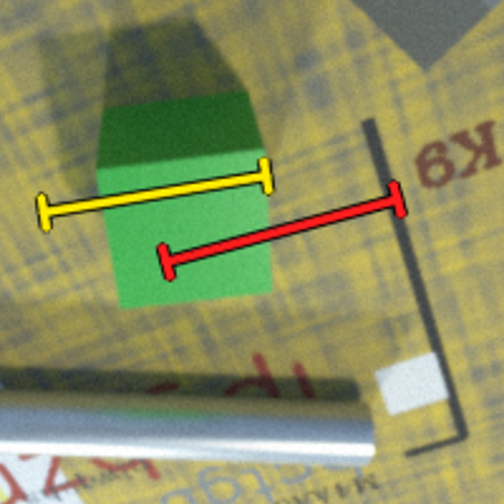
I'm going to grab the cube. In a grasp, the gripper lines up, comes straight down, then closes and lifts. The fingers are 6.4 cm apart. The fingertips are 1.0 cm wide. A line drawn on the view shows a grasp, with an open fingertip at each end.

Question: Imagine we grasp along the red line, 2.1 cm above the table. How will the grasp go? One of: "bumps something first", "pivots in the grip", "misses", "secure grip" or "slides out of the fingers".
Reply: bumps something first
